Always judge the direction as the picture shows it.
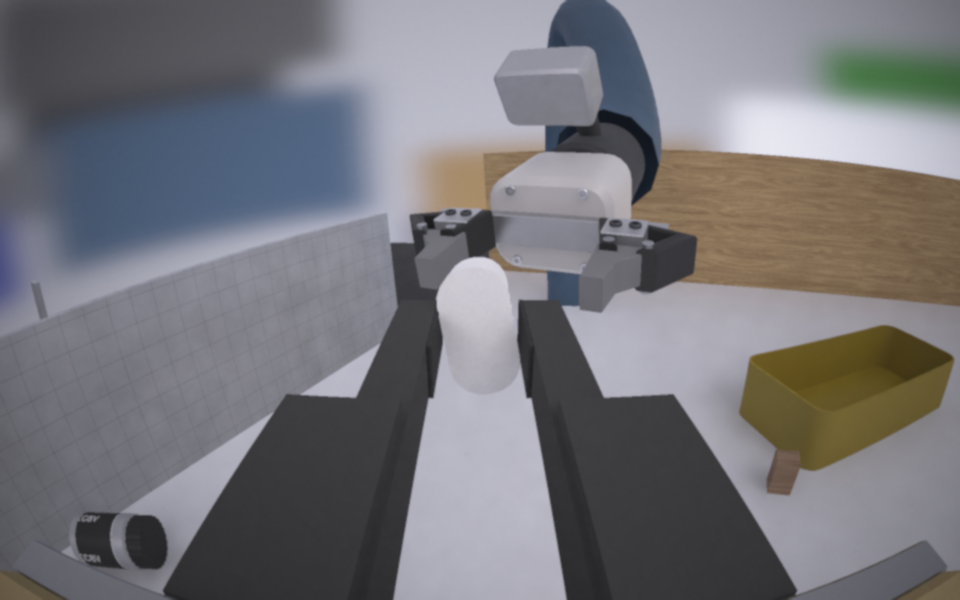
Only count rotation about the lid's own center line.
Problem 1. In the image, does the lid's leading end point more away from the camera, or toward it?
away
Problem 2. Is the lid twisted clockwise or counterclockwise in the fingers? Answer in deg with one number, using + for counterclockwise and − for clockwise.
10
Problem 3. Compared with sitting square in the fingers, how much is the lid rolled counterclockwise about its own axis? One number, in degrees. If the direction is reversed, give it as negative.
10
